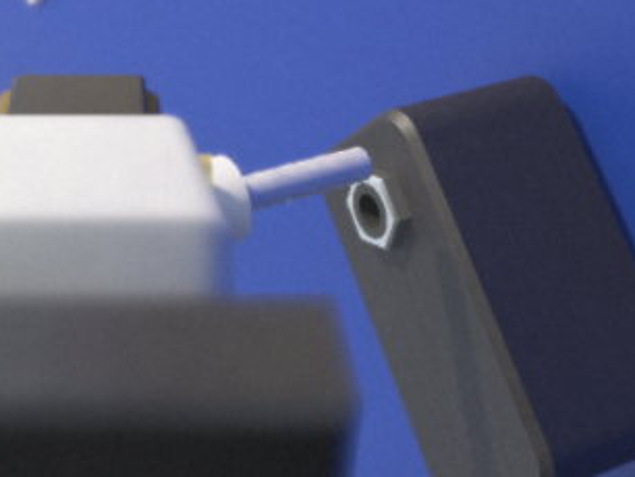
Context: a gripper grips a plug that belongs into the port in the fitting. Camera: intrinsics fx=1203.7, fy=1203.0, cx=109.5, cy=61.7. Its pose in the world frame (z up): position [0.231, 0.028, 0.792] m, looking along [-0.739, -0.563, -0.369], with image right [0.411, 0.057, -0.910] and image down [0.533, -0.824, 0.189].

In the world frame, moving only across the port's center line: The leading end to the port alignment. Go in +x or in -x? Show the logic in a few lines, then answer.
Move down in the image ≈ 5.6 mm, along [0.73, -0.68, 0.00]
Move away from the camera ≈ 12.1 mm, along [-0.68, -0.73, 0.00]
x: 5.6 × 0.73 + 12.1 × -0.68 = -4.1 mm
Answer: -x

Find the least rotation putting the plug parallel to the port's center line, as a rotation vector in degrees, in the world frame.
[0, 0, 0]

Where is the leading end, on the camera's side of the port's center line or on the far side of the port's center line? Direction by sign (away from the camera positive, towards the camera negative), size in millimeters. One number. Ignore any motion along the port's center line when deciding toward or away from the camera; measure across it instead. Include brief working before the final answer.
Leading end at (365, 163), port at (369, 210)
Gap along the axis ≈ 6.2 mm
Pushed straight in, it lands at (409, 151)
Its miss has a component of 55.4 px towards the camera
Scale that way ≈ 4.57 px/mm
Offset = 55.4 / 4.57 = 12.1 mm
Answer: -12.1

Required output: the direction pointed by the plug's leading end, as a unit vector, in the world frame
[0.00, 0.00, -1.00]

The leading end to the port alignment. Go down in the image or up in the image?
down

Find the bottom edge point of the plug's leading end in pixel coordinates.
(369, 174)

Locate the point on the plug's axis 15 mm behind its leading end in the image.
(253, 192)

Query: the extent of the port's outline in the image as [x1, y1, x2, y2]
[359, 193, 380, 228]

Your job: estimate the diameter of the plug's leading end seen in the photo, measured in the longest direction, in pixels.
24 px

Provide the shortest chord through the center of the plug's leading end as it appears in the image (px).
13 px

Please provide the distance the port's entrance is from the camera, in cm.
15.6 cm

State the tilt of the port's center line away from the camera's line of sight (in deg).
58°

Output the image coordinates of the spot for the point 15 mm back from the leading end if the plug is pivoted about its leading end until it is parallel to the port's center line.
(253, 192)

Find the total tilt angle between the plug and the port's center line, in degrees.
0°
